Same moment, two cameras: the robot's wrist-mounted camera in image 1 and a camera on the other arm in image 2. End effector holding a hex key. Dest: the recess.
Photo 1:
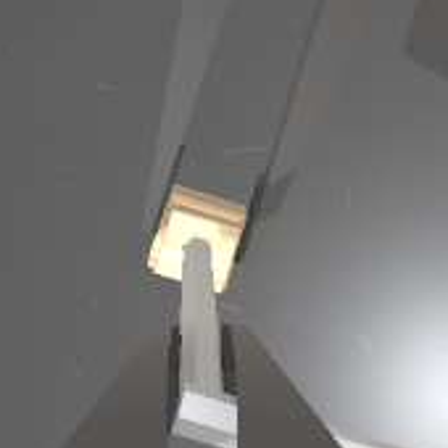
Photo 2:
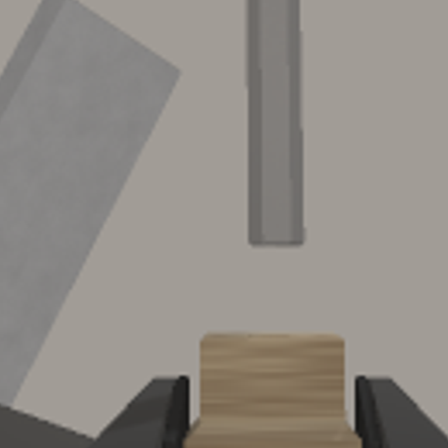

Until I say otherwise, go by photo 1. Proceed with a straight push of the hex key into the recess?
No. Shift the hex key 2 mm down in the image. Then guide it straight in.
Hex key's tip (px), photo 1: (197, 252)
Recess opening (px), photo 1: (197, 251)
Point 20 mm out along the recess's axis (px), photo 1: (197, 276)
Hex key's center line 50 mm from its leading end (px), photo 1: (199, 329)
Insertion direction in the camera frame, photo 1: [0.00, -0.01, 1.00]
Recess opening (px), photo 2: (270, 334)
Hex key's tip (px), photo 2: (276, 246)
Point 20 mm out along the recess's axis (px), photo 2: (269, 151)
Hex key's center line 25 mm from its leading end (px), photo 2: (273, 23)
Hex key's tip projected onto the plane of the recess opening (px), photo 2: (277, 335)
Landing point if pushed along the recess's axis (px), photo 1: (197, 242)
